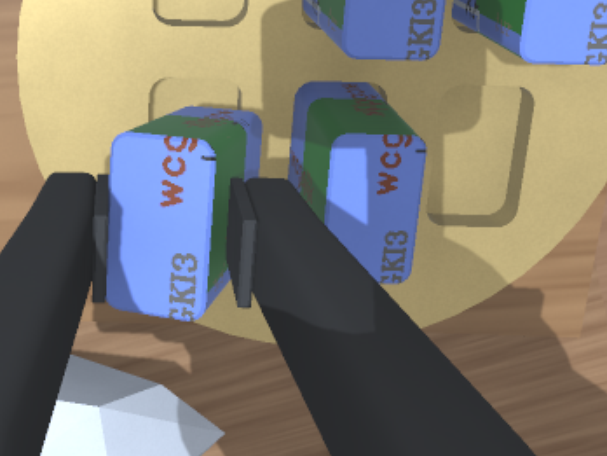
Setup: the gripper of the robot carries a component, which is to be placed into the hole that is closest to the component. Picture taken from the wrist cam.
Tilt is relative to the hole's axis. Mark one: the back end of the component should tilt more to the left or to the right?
right
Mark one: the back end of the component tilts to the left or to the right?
left
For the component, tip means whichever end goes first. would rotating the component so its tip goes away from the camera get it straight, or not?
no
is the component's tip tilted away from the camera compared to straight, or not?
yes
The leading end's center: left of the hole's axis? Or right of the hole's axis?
Right
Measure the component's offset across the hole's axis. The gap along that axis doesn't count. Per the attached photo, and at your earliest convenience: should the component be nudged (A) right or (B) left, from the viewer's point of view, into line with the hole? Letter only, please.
B
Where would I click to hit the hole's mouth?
[192, 149]
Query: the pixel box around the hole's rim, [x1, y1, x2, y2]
[144, 76, 243, 219]
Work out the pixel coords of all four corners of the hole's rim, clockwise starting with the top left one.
[149, 76], [243, 79], [233, 219], [144, 217]
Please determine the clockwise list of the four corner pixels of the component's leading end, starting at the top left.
[180, 107], [260, 115], [250, 256], [172, 246]
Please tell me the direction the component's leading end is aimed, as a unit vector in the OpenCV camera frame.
[0.34, -0.13, 0.93]
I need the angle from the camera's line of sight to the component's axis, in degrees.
17 degrees
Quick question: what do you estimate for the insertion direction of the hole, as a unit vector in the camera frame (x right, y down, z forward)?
[0.03, -0.30, 0.95]
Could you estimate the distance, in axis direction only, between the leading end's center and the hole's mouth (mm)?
22.7 mm
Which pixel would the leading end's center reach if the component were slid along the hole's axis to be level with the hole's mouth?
[206, 149]
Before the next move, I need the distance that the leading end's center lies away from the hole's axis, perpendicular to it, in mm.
3.4 mm
